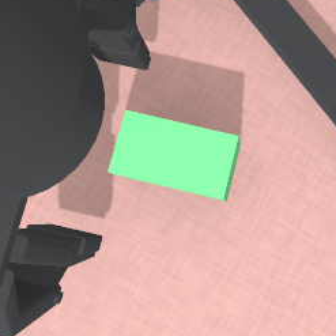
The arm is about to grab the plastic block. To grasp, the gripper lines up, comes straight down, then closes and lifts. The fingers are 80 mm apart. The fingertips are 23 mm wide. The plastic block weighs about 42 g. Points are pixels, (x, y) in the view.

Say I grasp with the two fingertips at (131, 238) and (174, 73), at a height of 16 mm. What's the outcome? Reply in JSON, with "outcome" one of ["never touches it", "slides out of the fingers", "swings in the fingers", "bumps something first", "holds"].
{"outcome": "holds"}
